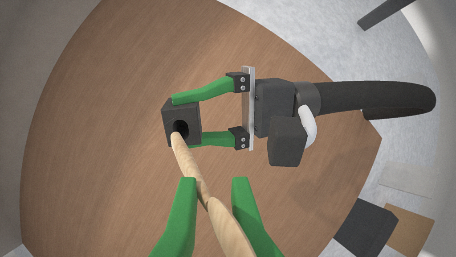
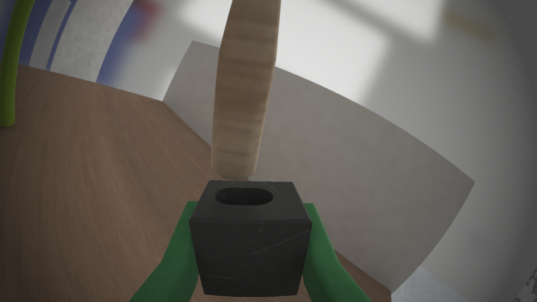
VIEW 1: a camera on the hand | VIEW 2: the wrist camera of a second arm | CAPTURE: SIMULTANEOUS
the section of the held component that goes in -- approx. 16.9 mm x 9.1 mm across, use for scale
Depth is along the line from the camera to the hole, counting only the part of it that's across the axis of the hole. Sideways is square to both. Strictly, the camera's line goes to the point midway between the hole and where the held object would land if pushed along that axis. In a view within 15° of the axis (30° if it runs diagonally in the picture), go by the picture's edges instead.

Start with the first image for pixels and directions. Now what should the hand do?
Swing the held component's back end 14 deg to the left and 14 deg away from the viewer, pivoting on its leading end. Twist it 4 deg anticlockwise, as seen from its back end. Shift the held component 3.0 mm to the right and 6.3 mm toward the viewer. Then push it straight in.

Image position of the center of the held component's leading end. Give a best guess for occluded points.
(175, 139)

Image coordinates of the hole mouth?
(180, 131)

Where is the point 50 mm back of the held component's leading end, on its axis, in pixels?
(188, 165)

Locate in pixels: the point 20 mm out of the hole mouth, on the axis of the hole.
(178, 142)

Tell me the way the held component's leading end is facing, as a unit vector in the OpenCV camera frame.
[-0.42, -0.28, 0.86]

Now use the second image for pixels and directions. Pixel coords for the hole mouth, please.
(243, 195)

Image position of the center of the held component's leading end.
(232, 175)

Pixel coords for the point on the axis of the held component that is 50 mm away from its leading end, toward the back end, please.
(250, 37)

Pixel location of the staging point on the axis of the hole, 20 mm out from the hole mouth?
(244, 143)

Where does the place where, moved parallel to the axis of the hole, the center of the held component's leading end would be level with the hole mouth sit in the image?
(232, 189)

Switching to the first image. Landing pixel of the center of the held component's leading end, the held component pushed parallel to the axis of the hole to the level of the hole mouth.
(176, 136)
